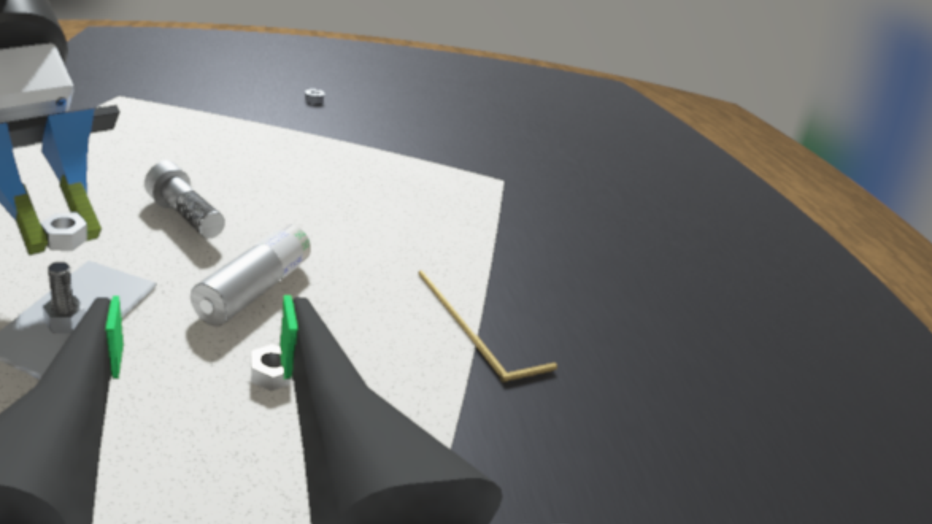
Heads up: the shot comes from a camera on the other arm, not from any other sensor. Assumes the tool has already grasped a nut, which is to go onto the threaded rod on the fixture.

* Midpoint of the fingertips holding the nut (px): (65, 242)
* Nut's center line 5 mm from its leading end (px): (63, 230)
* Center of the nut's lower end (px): (64, 241)

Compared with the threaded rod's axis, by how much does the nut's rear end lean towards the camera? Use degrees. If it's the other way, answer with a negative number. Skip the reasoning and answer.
1
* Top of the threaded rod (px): (58, 266)

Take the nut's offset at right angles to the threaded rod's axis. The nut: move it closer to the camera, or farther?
Closer

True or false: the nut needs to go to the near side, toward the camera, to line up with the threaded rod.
True
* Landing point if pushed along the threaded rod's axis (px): (66, 260)

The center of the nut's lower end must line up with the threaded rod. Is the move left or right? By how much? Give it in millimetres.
Left, 3.4 mm

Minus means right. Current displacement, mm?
-3.4 mm
